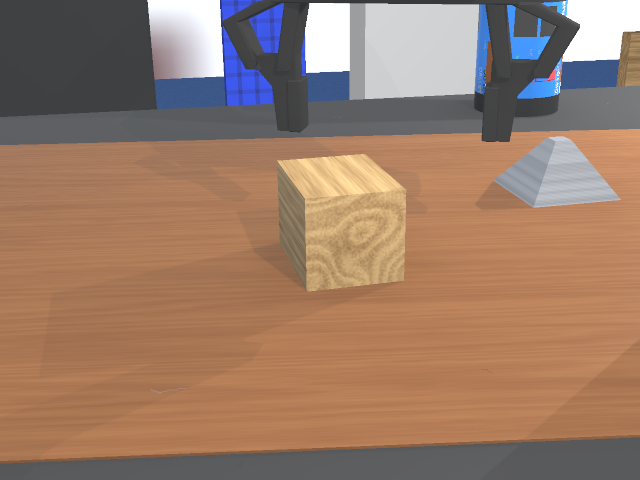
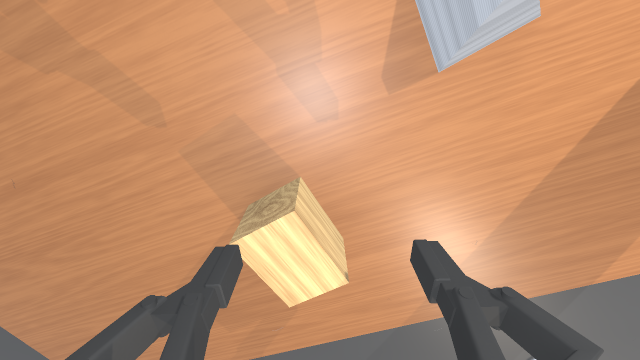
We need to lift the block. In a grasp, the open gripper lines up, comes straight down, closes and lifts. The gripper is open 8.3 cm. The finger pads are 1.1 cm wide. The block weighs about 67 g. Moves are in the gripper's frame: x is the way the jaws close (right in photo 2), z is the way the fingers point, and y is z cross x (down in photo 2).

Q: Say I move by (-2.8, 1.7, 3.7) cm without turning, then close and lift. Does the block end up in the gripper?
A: Yes
